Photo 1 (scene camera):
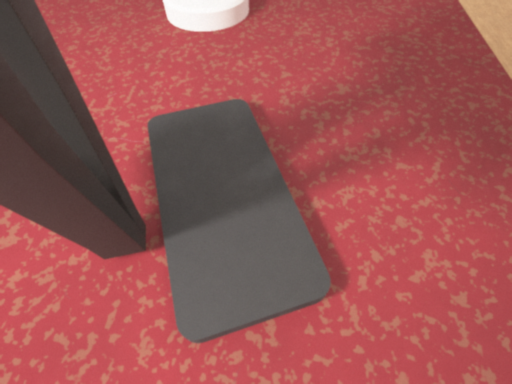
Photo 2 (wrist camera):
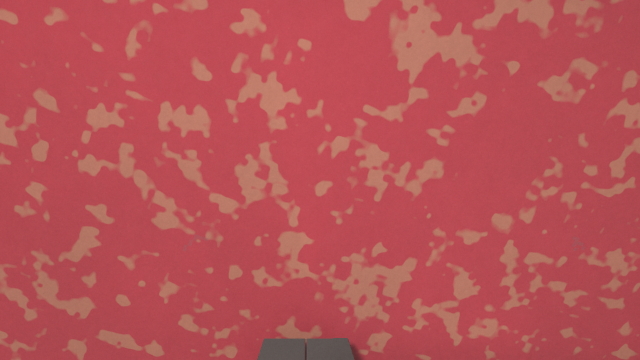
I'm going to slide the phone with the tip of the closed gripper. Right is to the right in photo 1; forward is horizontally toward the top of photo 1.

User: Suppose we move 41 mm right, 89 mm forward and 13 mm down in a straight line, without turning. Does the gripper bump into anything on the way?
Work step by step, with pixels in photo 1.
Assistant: Path of the gripper's tip: (125, 241) to (217, 140)
Height above the table: 4 mm to -9 mm
After 15 mm, a finger hits the phone at (158, 198).
Answer: Yes
